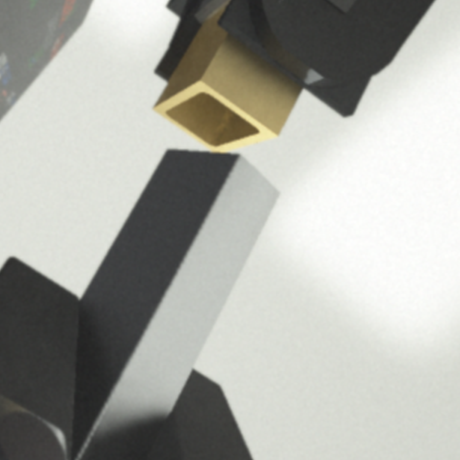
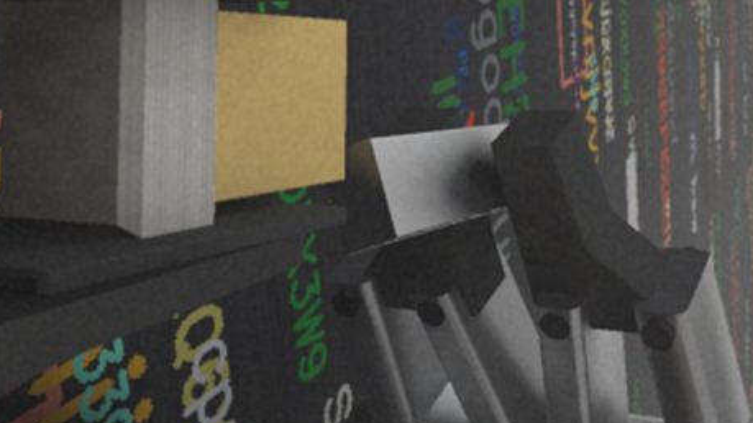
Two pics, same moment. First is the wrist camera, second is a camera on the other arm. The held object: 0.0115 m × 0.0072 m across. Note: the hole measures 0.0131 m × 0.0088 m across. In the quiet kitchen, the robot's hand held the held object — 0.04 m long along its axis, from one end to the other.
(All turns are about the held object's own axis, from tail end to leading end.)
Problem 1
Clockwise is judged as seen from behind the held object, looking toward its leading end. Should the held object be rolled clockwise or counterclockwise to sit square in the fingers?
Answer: Counterclockwise
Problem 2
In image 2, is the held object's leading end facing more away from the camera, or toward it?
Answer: Toward
